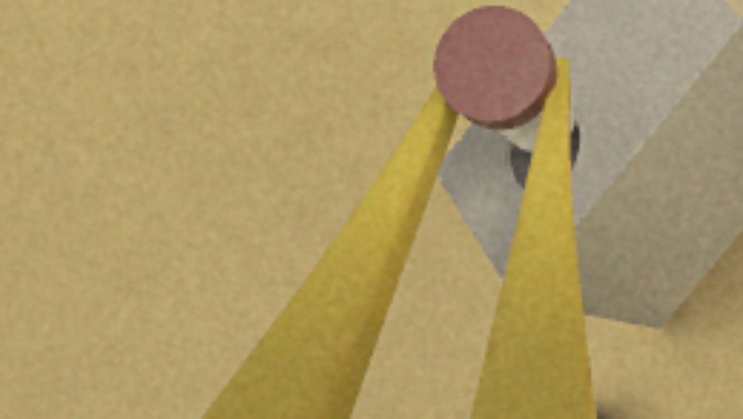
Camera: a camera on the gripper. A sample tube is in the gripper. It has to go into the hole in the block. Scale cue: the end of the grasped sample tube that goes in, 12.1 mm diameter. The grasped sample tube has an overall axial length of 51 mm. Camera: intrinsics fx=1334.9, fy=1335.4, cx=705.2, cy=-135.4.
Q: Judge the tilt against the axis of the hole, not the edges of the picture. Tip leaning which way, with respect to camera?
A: Away from the camera.
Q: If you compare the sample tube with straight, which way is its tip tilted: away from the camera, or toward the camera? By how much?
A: Away from the camera, 34 degrees
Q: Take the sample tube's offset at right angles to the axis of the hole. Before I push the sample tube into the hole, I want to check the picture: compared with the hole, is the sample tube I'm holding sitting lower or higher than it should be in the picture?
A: higher
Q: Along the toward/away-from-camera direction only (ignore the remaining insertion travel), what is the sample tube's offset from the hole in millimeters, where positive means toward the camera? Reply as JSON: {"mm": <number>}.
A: {"mm": 6.5}
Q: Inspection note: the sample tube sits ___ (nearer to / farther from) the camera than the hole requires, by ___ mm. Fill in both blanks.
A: Nearer to, 6.5 mm
